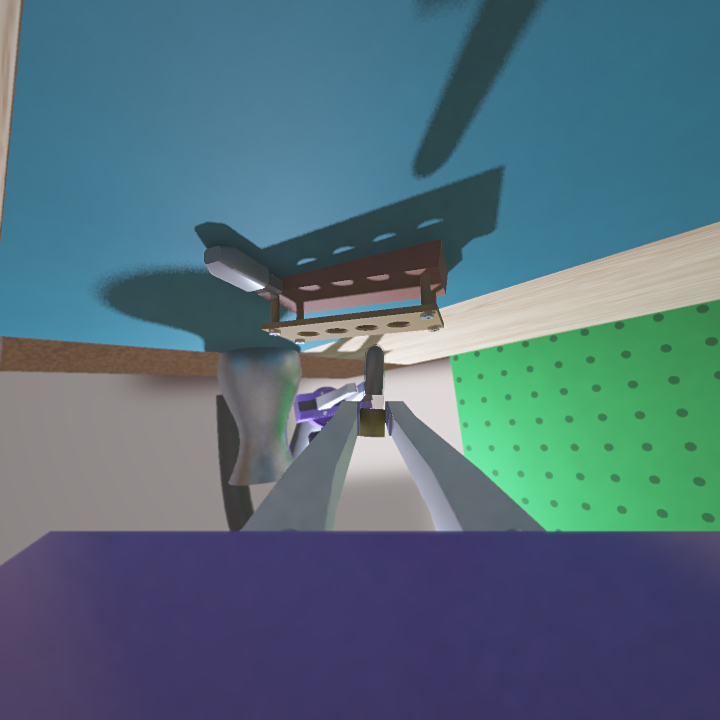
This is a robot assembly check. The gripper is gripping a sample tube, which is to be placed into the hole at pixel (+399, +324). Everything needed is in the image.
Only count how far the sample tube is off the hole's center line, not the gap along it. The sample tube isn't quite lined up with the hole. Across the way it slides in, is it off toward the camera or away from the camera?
toward

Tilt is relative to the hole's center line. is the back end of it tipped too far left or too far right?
left

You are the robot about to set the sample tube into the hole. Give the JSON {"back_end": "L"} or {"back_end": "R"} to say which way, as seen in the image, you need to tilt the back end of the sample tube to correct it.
{"back_end": "R"}

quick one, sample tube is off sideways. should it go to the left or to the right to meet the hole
to the right

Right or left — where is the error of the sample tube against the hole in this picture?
Left
